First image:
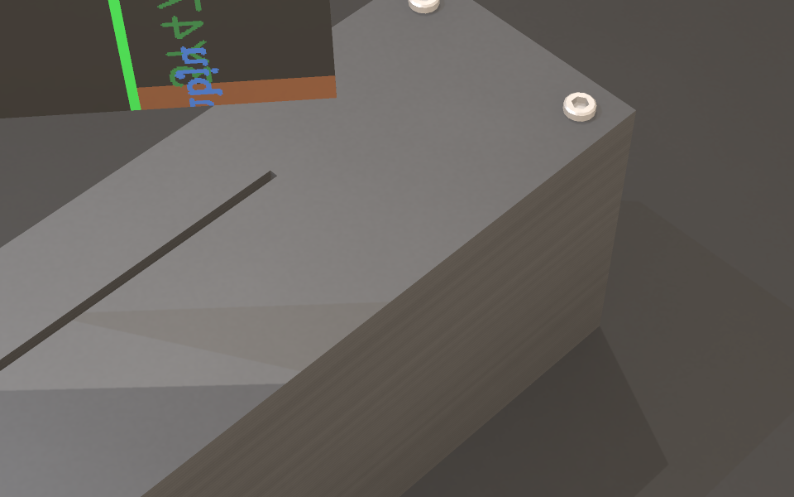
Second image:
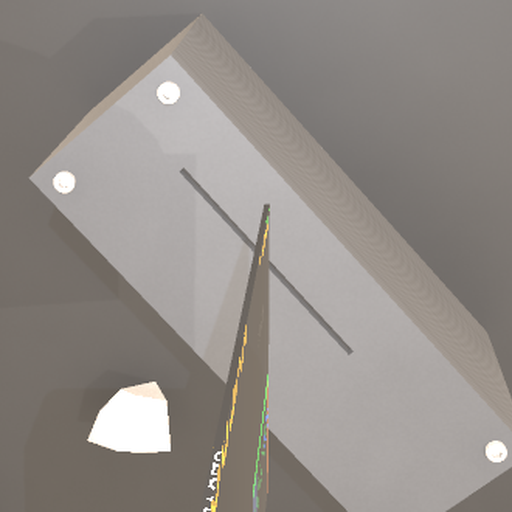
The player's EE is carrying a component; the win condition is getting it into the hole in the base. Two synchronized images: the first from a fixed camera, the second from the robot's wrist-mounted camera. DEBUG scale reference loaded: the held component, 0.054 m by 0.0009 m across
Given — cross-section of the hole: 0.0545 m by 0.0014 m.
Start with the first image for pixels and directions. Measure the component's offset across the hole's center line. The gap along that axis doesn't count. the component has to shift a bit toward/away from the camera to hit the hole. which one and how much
toward, 1.1 mm
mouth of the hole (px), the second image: [267, 263]
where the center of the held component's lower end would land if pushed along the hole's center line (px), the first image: [124, 277]
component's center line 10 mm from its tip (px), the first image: [81, 47]
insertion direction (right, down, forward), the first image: [-0.01, 0.64, 0.77]
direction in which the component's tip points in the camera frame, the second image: [0.08, -0.17, 0.98]
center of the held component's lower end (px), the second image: [266, 349]
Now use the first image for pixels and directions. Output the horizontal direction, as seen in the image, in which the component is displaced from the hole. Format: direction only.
right
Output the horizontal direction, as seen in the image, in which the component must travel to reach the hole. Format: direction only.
left
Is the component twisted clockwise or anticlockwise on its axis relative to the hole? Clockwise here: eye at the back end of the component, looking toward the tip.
clockwise
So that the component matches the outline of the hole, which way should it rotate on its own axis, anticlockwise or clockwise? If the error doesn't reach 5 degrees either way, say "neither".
anticlockwise
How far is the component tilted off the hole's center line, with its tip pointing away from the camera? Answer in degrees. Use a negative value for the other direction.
1
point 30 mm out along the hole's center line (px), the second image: [258, 341]
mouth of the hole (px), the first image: [112, 286]
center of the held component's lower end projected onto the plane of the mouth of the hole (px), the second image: [274, 269]
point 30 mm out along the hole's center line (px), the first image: [82, 119]
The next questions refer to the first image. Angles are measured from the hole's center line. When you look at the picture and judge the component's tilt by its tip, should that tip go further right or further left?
The tip should go further left.
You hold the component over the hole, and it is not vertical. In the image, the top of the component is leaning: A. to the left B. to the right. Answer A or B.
A
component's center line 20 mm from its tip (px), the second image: [256, 417]
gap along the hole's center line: 29.9 mm
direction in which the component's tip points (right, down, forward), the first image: [0.02, 0.62, 0.78]
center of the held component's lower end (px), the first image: [96, 110]
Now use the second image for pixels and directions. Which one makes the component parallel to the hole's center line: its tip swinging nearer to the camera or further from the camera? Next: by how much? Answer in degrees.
2 degrees nearer
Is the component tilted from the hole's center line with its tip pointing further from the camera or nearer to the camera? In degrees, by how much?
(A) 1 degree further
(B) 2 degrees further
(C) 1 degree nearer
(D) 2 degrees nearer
B
